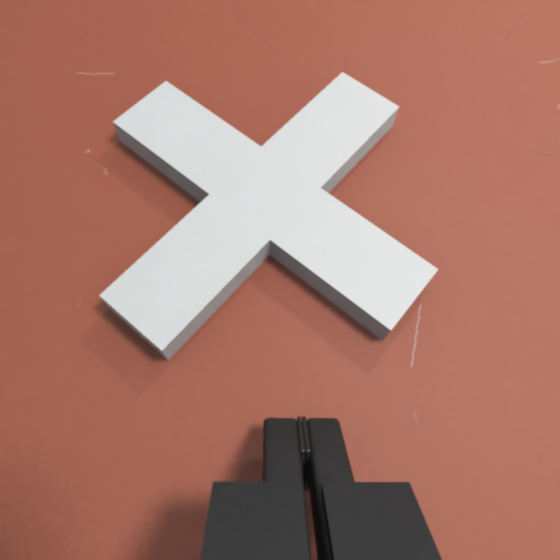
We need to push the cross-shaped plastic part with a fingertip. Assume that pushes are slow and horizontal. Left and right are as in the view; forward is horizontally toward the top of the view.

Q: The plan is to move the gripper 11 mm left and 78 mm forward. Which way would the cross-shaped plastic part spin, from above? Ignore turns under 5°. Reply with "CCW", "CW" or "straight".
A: straight

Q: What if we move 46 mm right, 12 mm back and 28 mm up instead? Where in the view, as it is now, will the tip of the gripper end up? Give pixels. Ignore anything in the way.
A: (506, 476)

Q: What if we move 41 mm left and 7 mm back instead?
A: (157, 460)

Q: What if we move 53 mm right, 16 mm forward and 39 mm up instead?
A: (533, 344)
